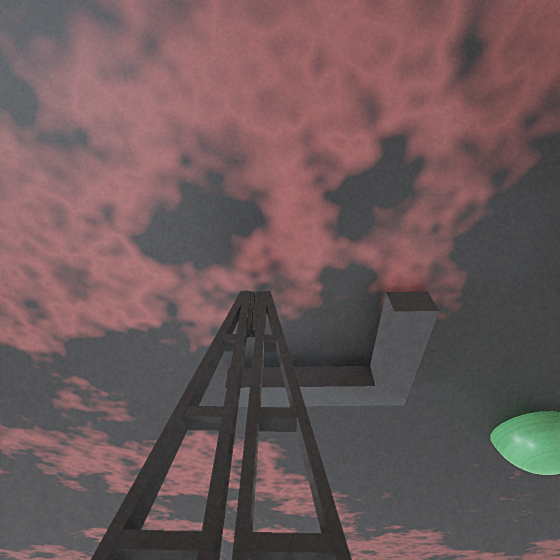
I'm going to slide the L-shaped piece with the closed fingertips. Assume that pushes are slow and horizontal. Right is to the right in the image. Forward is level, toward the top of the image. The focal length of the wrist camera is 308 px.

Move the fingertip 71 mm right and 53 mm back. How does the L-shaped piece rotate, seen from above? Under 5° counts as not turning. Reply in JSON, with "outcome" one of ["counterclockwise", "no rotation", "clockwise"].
{"outcome": "clockwise"}

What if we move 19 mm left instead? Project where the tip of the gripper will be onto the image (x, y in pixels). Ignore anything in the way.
[209, 294]
